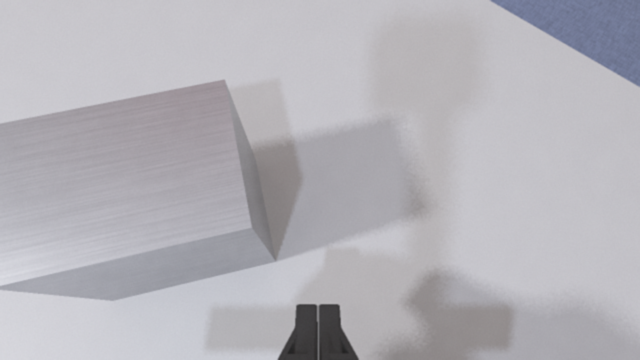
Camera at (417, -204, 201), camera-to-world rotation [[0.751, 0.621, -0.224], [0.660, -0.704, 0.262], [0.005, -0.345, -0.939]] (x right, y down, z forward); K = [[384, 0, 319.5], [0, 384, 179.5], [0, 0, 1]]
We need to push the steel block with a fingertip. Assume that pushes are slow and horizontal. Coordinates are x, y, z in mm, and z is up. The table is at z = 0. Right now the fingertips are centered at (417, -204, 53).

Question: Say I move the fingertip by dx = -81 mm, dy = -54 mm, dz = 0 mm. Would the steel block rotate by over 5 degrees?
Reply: Yes.

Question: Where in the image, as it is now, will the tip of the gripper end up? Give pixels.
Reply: (57, 284)

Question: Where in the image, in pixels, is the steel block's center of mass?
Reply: (161, 205)

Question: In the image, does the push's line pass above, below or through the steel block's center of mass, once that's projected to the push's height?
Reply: Below it

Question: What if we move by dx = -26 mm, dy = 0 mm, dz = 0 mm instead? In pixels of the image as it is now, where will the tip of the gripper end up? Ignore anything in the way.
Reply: (266, 272)

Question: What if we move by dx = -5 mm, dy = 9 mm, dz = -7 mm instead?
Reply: (322, 293)

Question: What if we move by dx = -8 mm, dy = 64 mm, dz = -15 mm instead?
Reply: (399, 192)

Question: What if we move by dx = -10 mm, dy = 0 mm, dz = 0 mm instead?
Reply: (298, 302)

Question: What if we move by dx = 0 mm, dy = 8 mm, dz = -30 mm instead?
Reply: (330, 305)

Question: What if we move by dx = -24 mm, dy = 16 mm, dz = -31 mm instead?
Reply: (302, 257)
